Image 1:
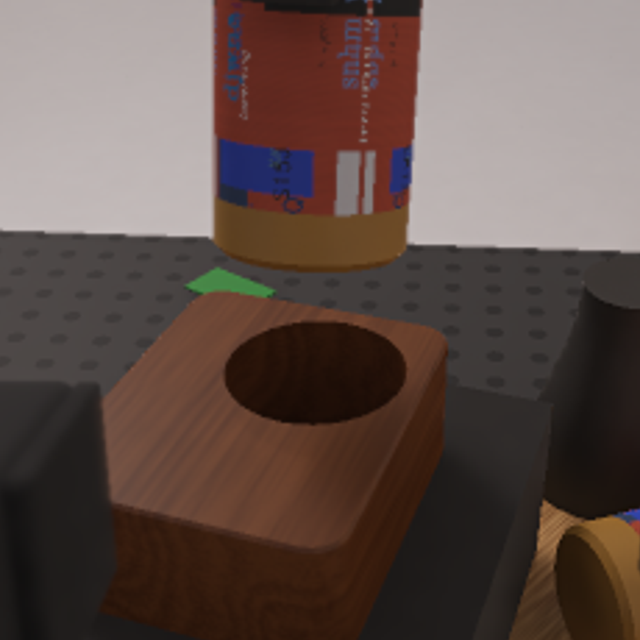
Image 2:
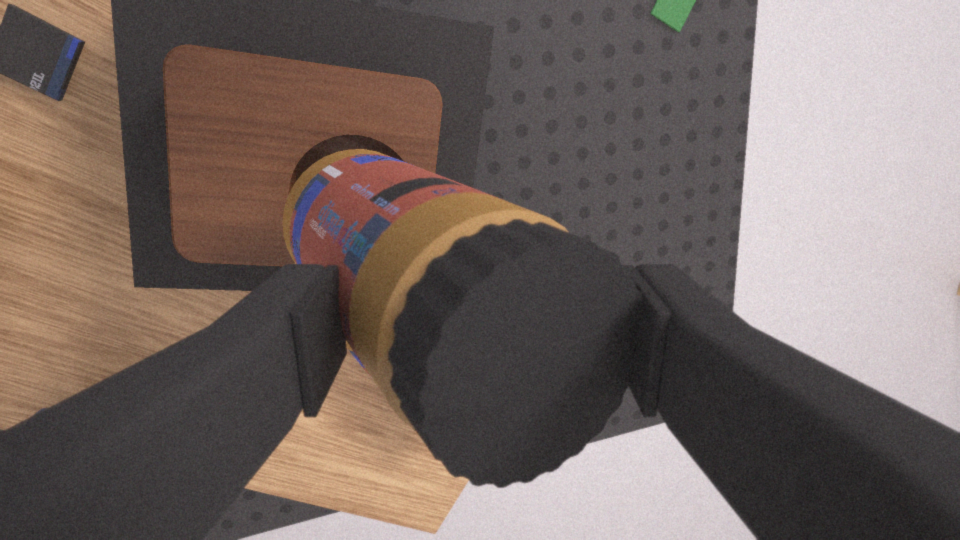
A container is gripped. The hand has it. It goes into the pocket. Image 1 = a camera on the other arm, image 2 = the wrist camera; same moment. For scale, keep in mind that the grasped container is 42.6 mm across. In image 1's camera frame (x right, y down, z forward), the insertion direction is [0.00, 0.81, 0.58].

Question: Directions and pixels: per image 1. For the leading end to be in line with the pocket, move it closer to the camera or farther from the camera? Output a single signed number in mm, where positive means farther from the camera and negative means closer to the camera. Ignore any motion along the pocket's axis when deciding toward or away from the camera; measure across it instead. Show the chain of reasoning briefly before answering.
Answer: Image 1: leading end at (310, 250), pocket at (315, 369)
Image 2: leading end at (356, 221), pocket at (354, 198)
Let g be the gap along the axis, d the offset away from image 1's camera, and s the offset to the right in image 1
s ≈ -0.1 mm
In image 1 it looks 26.4 mm out along the axis: 0.82 g + 0.57 d = 26.4
In image 2 it looks -0.1 mm across the axis (right is positive): 0.98 d + 0.22 s = -0.1
Solving: g = 32.3 mm, d = -0.1 mm
=> 0.1
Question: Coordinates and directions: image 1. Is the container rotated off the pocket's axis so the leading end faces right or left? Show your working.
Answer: Leading end at (310, 250)
30 mm back along its center line: (314, 111)
If it were straight, that would be at (305, 120)
The difference has a component of 10.1 px right
At about 4.8 px/mm, that's 10.1 / 4.8 = 2.1 mm
Its back end leans asin(2.1 / 30) = 4° that way, so its leading end points left
=> left
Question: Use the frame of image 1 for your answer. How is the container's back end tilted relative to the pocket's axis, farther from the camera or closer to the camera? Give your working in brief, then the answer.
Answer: If it were straight, the container would be seen about 62° from end-on
It's seen about 76° from end-on
Its back end leans 76 - 62 = 14° farther from the camera, so its leading end points closer to the camera
=> farther
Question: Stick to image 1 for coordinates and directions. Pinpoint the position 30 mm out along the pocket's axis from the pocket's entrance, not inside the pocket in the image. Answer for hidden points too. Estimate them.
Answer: (311, 258)
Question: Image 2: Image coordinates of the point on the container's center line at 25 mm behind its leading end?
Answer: (385, 244)
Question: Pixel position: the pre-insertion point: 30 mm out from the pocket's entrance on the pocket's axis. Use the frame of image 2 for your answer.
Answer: (356, 219)
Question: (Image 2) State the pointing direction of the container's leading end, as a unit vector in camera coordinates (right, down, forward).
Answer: [-0.49, -0.31, 0.82]
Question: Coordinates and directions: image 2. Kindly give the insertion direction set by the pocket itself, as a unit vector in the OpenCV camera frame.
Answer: [-0.24, -0.34, 0.91]
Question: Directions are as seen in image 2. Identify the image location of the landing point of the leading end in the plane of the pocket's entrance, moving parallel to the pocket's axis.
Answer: (354, 198)
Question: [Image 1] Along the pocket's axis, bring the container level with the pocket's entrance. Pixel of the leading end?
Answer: (315, 369)
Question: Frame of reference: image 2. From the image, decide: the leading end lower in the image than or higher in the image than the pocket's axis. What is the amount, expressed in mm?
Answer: 0.1 mm higher
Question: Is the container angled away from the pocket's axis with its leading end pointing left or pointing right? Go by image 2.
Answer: left
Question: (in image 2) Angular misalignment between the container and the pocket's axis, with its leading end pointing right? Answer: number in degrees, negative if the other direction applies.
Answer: -15
